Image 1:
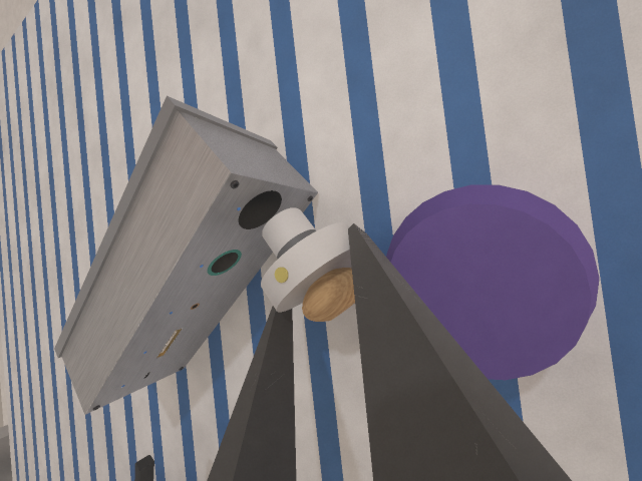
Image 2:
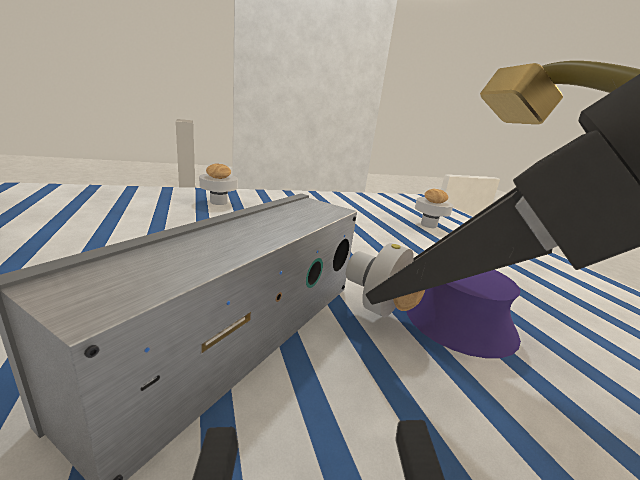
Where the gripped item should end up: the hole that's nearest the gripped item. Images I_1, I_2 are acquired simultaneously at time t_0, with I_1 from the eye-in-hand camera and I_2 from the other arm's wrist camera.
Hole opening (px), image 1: (260, 210)
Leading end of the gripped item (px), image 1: (281, 222)
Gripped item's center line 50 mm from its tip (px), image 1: (333, 294)
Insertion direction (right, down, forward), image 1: [-0.63, -0.70, 0.34]
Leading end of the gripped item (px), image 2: (353, 265)
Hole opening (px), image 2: (341, 255)
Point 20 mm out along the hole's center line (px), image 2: (362, 262)
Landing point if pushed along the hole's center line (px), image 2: (341, 260)
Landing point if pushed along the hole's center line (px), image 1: (269, 209)

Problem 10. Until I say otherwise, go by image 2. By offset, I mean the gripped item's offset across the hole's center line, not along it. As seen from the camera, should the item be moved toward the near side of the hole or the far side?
near

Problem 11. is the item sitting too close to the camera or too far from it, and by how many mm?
too far from the camera, 4.2 mm

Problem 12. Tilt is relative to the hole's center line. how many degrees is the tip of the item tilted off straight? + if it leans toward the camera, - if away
-4.8°

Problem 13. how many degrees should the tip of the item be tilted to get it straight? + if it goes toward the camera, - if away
+4.8°

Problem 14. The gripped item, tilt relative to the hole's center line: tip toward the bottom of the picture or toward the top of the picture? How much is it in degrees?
Up, 2.7 degrees

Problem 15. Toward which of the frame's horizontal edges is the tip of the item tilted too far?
Toward the top edge

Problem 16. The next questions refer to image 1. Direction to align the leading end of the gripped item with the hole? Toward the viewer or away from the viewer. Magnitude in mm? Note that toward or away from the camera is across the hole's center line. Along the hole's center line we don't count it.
Toward, 4.6 mm

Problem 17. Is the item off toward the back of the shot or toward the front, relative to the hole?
Toward the back

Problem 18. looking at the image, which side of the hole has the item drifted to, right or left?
right
